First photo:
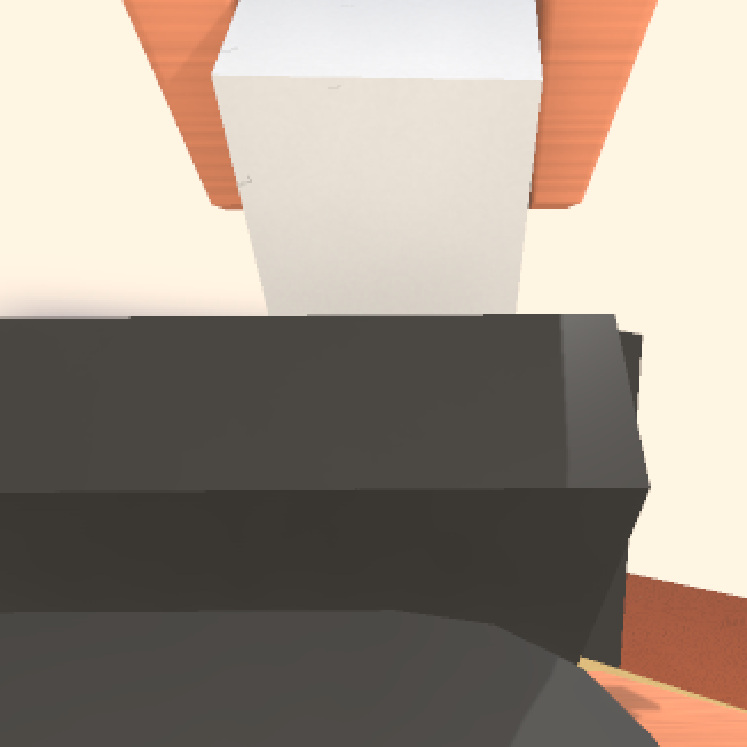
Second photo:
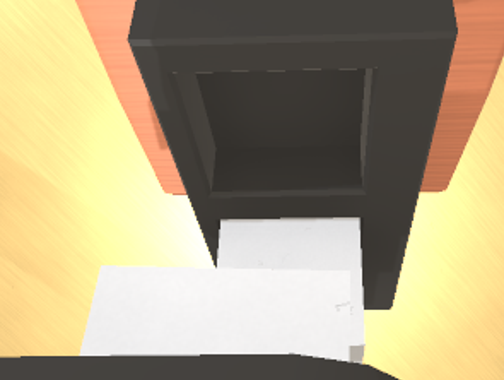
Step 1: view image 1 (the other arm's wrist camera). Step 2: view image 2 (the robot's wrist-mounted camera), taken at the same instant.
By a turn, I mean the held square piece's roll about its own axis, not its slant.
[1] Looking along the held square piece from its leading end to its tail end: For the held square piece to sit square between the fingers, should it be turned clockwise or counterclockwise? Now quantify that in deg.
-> 0°
